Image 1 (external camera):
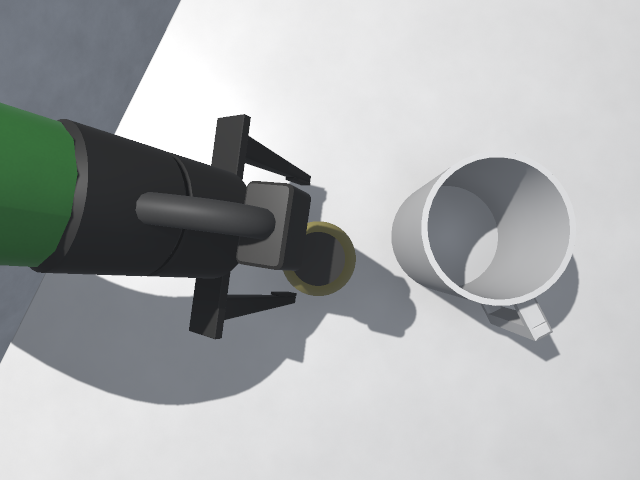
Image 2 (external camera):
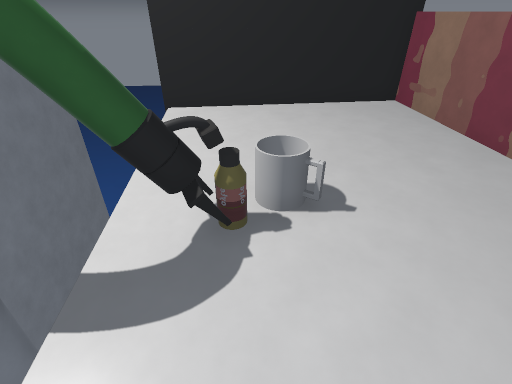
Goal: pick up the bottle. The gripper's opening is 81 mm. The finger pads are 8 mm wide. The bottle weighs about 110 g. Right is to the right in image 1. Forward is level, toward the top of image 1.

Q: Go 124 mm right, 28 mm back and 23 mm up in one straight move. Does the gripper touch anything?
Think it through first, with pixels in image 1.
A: Path of the gripper's tip: (299, 238) to (477, 277)
Height above the table: 22 mm to 45 mm
After 25 mm, the body of the gripper hits the bottle at (293, 252).
Answer: Yes.
